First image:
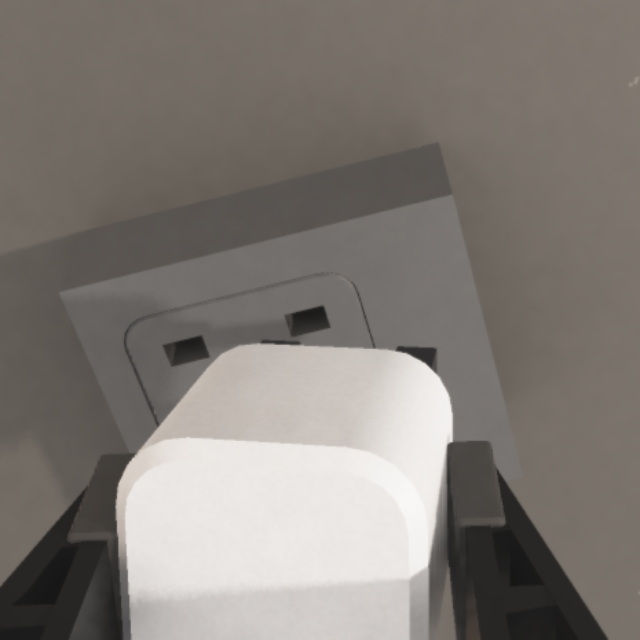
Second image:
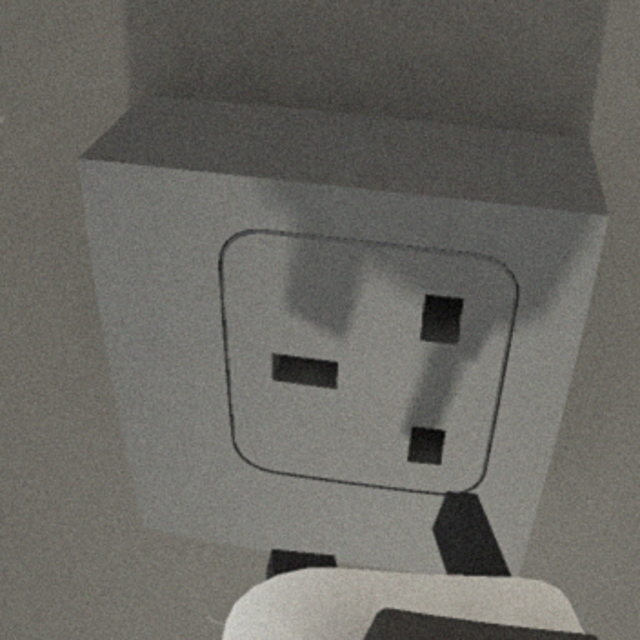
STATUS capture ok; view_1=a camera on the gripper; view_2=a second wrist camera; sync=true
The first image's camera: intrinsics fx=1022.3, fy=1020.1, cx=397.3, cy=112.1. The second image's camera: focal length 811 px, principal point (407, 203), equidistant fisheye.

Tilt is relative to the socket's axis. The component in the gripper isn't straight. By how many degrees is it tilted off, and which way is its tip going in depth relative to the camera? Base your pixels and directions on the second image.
11°, tip away from the camera

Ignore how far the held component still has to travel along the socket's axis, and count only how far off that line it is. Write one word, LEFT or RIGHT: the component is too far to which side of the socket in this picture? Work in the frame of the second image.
RIGHT

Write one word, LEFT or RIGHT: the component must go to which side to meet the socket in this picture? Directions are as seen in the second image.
LEFT

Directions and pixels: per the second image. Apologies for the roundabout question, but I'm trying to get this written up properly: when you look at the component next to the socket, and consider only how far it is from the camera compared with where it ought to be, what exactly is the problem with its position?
It's too far from the camera

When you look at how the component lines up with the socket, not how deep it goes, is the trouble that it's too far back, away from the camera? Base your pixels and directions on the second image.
Yes

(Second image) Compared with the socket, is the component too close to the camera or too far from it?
Too far

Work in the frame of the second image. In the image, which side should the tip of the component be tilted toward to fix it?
Right

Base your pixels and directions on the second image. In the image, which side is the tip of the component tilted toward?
Left

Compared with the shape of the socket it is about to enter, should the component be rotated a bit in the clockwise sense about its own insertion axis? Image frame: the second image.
No

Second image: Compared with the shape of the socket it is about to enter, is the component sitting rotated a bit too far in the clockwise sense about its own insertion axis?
Yes
